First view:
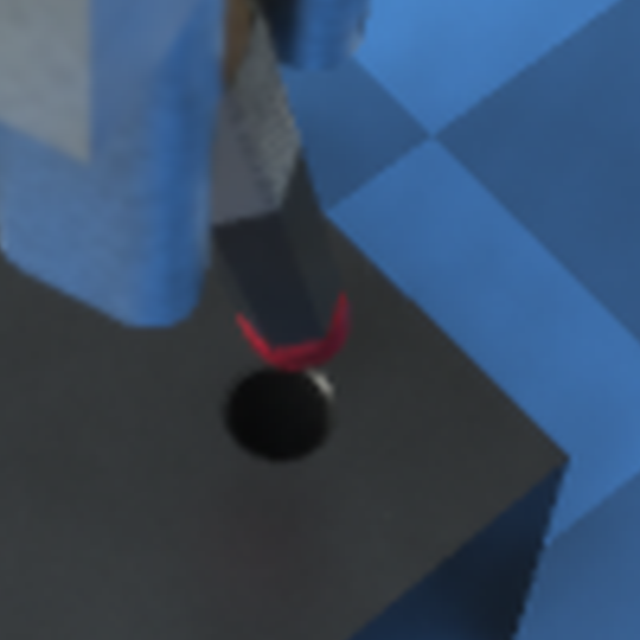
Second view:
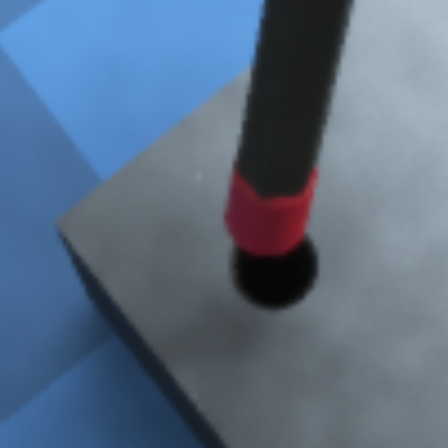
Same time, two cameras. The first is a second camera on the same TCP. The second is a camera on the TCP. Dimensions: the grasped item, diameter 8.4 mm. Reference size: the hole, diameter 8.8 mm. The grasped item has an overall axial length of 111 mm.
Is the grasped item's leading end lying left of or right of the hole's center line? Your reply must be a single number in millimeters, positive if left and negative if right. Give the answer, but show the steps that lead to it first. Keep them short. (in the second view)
Bottom at (264, 223), hole at (273, 264)
Gap along the axis ≈ 18.3 mm
Pushed straight in, it lands at (266, 259)
Its miss has a component of 7.6 px left
Scale that way ≈ 9.05 px/mm
Offset = 7.6 / 9.05 = 0.8 mm
Answer: 0.8
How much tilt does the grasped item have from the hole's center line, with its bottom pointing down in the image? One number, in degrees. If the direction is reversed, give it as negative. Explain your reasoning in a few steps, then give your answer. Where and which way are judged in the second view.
Bottom at (264, 223)
30 mm back along its center line: (298, 55)
If it were straight, that would be at (261, 151)
The difference has a component of 101.9 px up in the image
At about 10.77 px/mm, that's 101.9 / 10.77 = 9.5 mm
Its rear end leans asin(9.5 / 30) = 18° that way, so its bottom points down in the image
Answer: 18
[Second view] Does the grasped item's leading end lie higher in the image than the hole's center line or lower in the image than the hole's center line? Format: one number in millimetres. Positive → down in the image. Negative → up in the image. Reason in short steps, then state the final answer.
Bottom at (264, 223), hole at (273, 264)
Gap along the axis ≈ 18.3 mm
Pushed straight in, it lands at (266, 259)
Its miss has a component of 5.0 px up in the image
Scale that way ≈ 9.17 px/mm
Offset = 5.0 / 9.17 = 0.5 mm
Answer: -0.5
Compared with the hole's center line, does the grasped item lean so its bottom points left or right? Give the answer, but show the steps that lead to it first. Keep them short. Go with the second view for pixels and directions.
Bottom at (264, 223)
30 mm back along its center line: (298, 55)
If it were straight, that would be at (261, 151)
The difference has a component of 35.6 px right
At about 10.98 px/mm, that's 35.6 / 10.98 = 3.2 mm
Its rear end leans asin(3.2 / 30) = 6° that way, so its bottom points left
Answer: Left
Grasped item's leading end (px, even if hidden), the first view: (298, 319)
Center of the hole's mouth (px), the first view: (279, 410)
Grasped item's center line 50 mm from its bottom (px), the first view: (251, 208)
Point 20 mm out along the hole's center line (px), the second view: (272, 225)
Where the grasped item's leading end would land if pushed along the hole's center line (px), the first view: (289, 416)
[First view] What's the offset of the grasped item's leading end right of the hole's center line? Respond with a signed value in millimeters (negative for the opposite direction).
0.9
